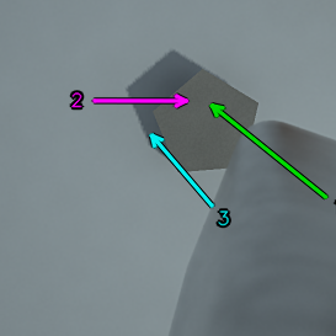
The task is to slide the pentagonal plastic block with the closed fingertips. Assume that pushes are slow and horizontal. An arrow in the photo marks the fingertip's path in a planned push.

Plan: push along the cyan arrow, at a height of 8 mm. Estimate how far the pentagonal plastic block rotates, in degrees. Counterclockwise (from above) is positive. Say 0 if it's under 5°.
-44
